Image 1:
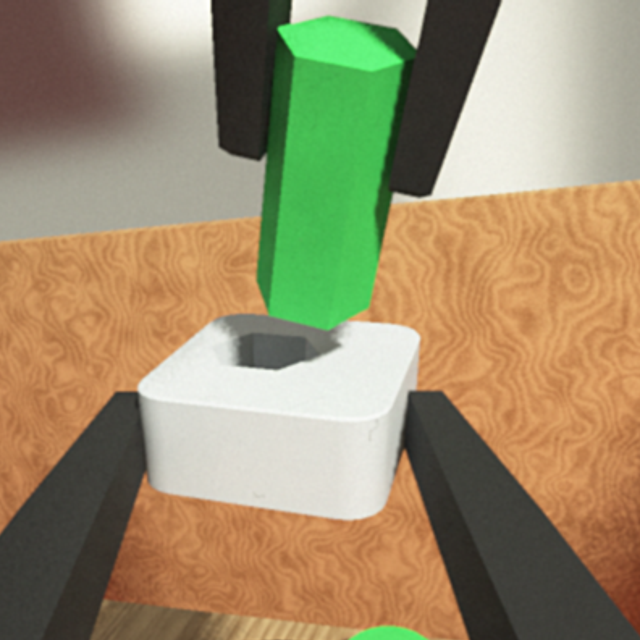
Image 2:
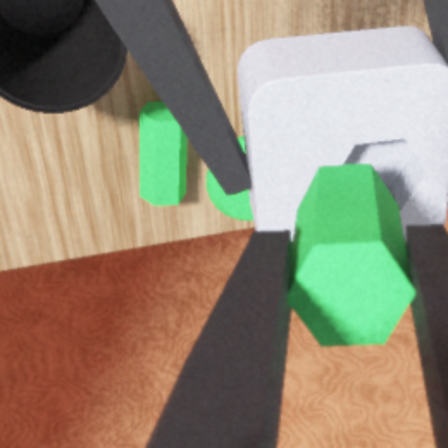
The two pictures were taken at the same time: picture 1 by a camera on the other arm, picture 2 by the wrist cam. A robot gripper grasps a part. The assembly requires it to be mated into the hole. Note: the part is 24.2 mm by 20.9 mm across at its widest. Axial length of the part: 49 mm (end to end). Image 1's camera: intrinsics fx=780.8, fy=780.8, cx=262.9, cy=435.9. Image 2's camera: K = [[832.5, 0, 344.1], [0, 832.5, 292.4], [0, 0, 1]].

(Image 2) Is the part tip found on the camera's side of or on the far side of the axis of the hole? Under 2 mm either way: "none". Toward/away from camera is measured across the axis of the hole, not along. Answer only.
camera's side

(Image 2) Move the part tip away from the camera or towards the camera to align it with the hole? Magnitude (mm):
away, 6.4 mm

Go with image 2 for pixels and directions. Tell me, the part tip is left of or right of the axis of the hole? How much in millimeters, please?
left, 9.8 mm

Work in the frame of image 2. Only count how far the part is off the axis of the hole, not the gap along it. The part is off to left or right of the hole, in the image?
Left

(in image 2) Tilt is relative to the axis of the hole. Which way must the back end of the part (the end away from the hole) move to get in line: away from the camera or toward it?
Away from the camera

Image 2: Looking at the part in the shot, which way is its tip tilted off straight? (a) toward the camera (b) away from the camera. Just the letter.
b

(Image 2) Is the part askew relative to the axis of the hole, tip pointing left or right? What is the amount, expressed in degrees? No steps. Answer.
right, 5°

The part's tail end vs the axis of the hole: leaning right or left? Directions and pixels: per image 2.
left

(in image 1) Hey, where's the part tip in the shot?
[311, 293]

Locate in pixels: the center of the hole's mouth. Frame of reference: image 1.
[264, 350]

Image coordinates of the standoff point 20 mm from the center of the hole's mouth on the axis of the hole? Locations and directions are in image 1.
[262, 260]

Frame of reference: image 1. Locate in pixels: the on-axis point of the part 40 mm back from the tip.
[340, 97]

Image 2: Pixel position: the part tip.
[347, 207]

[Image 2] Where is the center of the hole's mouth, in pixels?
[378, 178]

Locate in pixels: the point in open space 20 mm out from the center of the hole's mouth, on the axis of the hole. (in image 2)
[399, 225]

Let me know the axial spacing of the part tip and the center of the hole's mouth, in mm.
14.4 mm

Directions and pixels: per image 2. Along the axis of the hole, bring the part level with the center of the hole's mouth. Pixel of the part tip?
[335, 174]

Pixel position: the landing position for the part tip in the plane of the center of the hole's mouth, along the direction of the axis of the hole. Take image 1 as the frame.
[311, 359]

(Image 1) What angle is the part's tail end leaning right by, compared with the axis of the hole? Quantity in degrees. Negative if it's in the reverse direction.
6

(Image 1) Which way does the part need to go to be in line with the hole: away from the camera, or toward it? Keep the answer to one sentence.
It needs to go away from the camera.

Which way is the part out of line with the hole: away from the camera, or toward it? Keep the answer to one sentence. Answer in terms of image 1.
It is out of line toward the camera.
